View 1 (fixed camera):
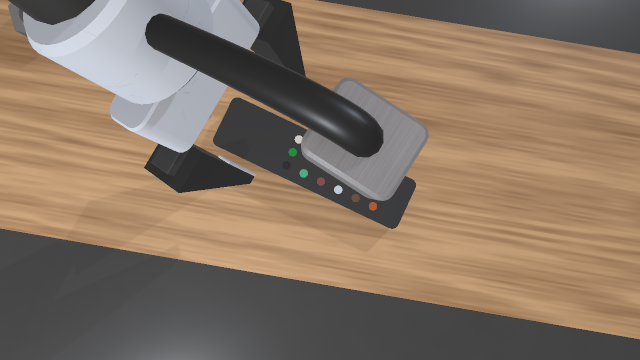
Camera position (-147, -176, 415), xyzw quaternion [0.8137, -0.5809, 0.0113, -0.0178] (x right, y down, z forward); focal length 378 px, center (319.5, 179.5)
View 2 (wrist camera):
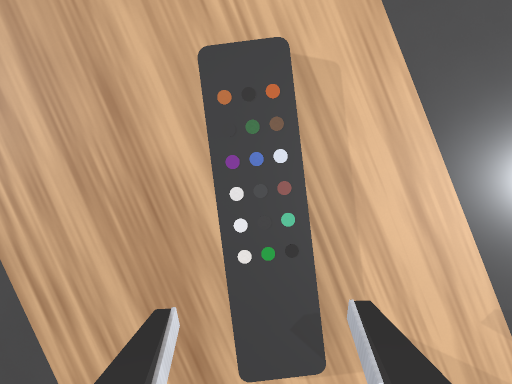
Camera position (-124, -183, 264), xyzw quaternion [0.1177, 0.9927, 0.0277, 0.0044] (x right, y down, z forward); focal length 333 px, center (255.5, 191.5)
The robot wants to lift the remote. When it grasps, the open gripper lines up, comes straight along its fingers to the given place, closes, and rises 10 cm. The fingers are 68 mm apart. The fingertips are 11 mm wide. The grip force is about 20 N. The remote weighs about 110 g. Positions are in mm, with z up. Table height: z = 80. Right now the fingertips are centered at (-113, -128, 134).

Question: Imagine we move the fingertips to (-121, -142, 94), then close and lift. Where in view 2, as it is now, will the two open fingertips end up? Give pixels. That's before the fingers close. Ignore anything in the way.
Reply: (204, 254) and (335, 248)

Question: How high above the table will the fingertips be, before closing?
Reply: 14 mm

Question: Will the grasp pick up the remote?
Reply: Yes

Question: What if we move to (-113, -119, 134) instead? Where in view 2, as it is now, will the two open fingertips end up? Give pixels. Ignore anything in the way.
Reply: (184, 338) and (352, 331)

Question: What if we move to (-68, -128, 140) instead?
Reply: (60, 349) and (237, 342)
